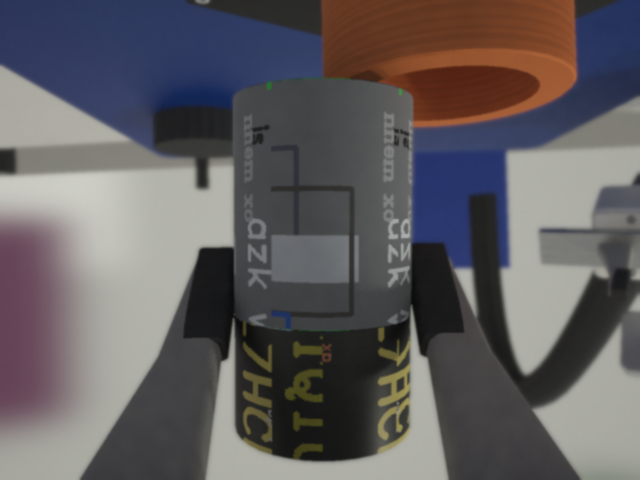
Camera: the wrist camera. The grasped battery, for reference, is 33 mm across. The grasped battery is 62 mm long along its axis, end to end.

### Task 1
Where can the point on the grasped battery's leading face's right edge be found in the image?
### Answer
(412, 97)

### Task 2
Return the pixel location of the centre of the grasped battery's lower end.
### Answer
(322, 100)

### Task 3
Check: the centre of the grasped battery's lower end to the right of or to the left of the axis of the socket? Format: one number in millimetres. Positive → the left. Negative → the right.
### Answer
23.0

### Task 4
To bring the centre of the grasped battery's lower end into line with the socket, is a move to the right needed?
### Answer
yes

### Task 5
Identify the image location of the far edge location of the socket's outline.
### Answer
(435, 120)

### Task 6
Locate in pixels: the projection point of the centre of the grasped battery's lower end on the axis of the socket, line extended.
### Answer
(443, 108)

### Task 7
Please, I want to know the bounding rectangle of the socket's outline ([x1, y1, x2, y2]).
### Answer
[354, 65, 539, 121]

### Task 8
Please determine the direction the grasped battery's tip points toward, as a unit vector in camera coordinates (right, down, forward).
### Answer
[0.00, -1.00, -0.04]

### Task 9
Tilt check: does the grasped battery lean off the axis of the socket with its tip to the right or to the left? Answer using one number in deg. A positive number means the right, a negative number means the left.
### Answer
2

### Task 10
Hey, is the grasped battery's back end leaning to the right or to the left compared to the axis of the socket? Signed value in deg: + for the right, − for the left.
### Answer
-2

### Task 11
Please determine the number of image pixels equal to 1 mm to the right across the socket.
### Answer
5.1

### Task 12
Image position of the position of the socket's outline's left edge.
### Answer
(354, 103)

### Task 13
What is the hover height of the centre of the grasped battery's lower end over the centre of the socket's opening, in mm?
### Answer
2.2 mm

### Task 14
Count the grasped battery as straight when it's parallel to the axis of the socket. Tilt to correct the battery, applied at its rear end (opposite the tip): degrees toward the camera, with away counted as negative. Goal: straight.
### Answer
4°

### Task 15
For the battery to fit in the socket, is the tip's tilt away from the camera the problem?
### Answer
No

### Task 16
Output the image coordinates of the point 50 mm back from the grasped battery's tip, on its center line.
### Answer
(322, 366)

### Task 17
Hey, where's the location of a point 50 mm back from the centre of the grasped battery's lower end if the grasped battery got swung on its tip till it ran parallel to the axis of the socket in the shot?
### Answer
(328, 370)

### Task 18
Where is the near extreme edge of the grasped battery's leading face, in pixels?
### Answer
(309, 76)

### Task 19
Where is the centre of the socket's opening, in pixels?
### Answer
(443, 97)

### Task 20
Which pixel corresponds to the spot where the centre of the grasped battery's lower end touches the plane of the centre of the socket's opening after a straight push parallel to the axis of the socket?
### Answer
(322, 88)

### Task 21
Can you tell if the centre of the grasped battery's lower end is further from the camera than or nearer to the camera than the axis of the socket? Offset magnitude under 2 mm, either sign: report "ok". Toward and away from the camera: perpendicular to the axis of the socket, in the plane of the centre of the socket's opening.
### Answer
nearer

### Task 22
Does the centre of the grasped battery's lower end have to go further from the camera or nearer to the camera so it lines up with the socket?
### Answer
further
